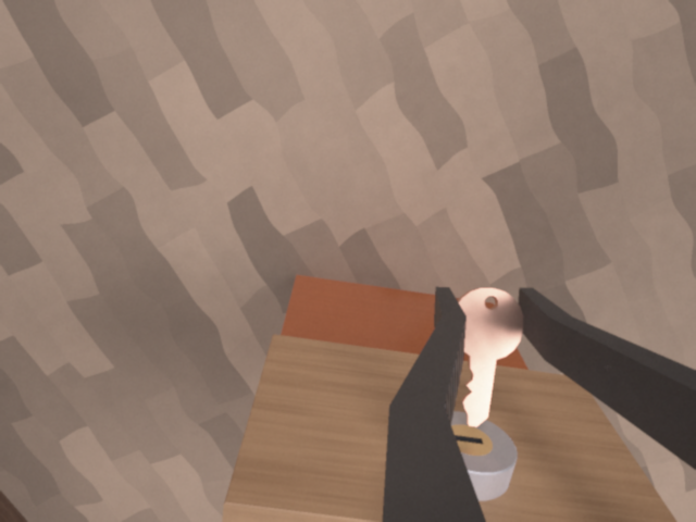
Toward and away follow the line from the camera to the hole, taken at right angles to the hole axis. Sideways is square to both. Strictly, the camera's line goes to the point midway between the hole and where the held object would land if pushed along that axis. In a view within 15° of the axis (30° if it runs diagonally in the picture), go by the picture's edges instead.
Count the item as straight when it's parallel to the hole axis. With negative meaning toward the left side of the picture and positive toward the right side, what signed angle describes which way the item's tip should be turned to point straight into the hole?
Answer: -6°
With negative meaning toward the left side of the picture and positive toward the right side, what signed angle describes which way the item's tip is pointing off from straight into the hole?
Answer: +6°
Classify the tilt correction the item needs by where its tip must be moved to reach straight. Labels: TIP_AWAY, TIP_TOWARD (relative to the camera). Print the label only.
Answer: TIP_AWAY
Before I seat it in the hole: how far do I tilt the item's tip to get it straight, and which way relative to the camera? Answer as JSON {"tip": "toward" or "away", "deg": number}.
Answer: {"tip": "away", "deg": 21}
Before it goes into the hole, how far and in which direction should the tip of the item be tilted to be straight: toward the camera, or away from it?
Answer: 21° away from the camera
